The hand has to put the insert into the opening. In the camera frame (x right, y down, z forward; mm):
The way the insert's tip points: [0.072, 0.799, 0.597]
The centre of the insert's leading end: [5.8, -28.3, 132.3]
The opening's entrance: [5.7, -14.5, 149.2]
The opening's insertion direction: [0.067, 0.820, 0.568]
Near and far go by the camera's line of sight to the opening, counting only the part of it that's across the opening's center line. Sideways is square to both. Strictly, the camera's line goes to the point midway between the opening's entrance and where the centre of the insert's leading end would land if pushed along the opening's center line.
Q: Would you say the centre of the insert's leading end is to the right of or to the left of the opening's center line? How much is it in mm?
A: 2 mm right

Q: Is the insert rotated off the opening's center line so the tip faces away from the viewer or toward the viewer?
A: away

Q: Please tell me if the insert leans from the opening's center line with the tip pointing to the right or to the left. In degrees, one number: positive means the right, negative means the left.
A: 0

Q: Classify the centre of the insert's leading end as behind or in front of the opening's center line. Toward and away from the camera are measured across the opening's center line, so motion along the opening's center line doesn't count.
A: in front
